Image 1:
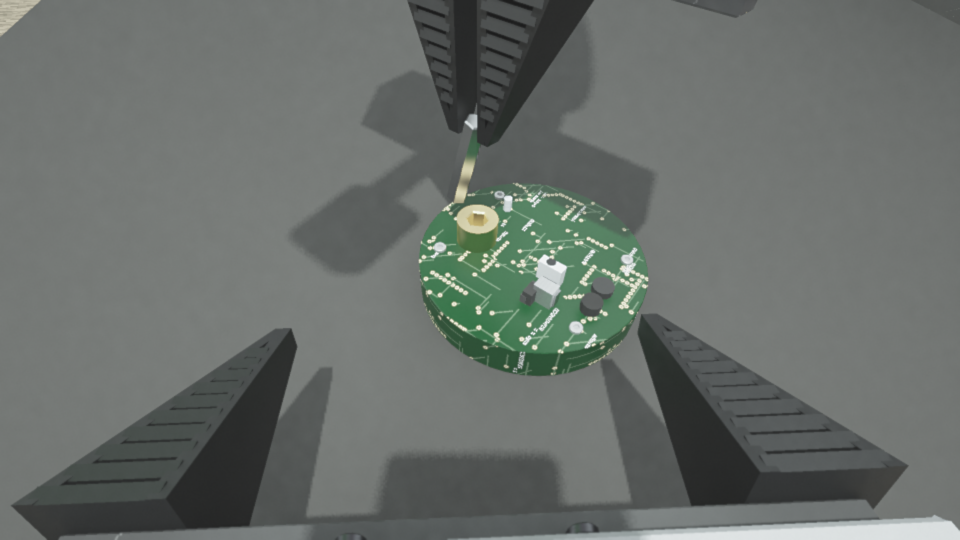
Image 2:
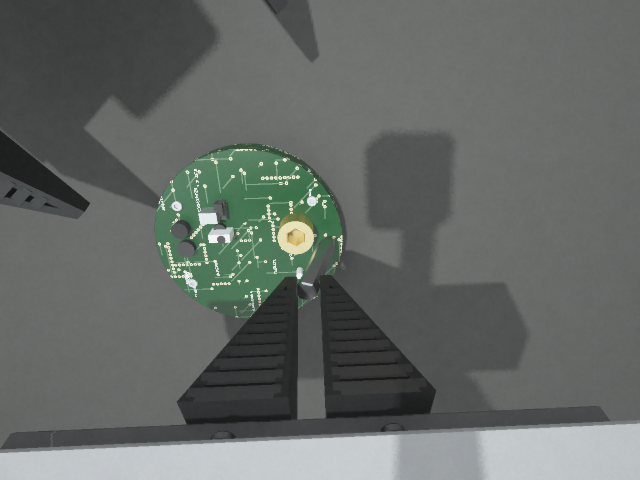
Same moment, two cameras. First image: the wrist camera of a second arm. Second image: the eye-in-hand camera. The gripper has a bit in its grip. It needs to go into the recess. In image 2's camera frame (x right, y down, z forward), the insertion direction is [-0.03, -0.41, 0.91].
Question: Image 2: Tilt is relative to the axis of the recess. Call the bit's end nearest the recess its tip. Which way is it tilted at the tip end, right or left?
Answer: right
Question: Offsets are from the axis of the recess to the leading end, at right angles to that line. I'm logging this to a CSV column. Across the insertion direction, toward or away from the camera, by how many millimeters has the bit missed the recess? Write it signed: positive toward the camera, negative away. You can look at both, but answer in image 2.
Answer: -3.4
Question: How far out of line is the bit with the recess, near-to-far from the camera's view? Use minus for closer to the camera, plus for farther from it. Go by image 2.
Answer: +3.4 mm
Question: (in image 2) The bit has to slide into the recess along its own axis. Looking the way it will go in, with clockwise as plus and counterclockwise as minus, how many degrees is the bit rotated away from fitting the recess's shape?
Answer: -22°
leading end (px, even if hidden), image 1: [456, 197]
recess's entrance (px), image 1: [477, 218]
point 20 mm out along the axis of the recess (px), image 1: [479, 175]
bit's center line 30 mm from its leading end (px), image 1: [472, 138]
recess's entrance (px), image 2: [295, 238]
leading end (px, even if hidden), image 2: [326, 245]
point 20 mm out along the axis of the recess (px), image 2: [293, 259]
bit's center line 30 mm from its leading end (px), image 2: [310, 281]
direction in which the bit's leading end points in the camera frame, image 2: [0.20, -0.40, 0.89]
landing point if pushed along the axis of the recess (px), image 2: [326, 245]
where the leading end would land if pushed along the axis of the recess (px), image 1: [456, 198]
